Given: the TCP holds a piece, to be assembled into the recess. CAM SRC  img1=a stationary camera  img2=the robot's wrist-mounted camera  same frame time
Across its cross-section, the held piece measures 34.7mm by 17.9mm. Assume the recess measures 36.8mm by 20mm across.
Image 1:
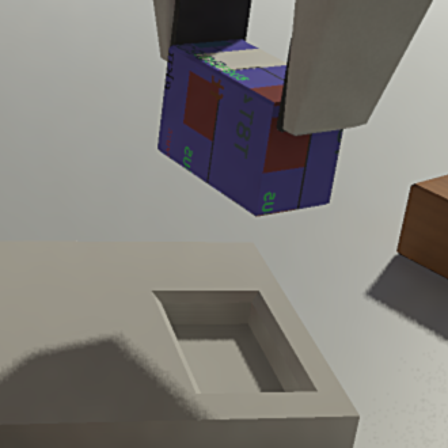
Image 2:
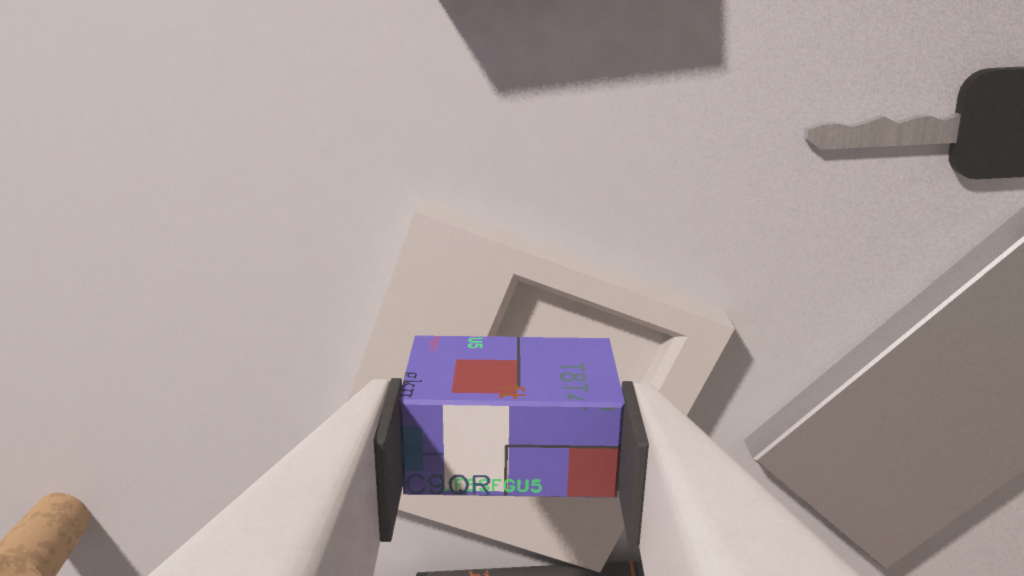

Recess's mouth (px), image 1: x=230, y=338
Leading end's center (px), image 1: x=240, y=177
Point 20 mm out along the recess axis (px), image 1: x=244, y=248
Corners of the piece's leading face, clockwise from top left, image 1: x=160, y=152, x=226, y=143, x=324, y=204, x=256, y=216
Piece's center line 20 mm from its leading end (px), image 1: x=254, y=82
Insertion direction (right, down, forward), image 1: [-0.10, 0.87, 0.48]
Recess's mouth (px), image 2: x=580, y=351
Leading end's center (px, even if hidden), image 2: x=511, y=379
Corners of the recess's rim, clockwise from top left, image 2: x=518, y=284, x=676, y=340, x=637, y=414, x=485, y=361
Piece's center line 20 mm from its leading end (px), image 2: x=510, y=441
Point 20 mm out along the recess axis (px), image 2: x=587, y=399
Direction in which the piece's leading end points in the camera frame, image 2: [0.01, -0.39, 0.92]
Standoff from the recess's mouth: 27.4 mm
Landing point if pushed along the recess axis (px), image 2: x=512, y=314
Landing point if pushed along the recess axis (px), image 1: x=222, y=297
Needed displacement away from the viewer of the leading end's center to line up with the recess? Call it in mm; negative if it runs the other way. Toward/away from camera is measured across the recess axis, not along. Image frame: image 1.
-17.1
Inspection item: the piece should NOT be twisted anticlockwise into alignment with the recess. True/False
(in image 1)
True
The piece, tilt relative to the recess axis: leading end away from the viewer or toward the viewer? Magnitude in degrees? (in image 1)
0 degrees
